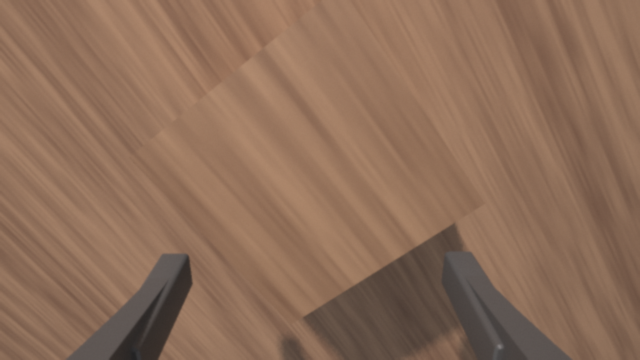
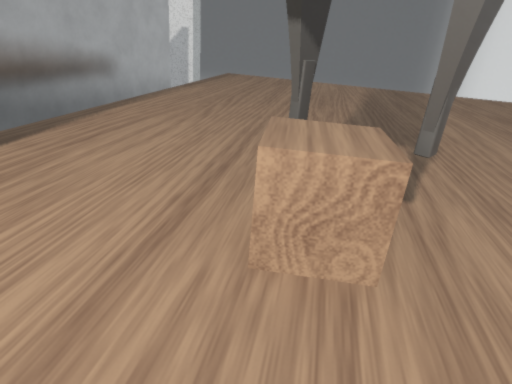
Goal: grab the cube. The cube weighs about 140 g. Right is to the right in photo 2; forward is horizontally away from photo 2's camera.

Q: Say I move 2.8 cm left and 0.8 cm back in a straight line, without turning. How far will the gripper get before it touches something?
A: About 1.0 cm
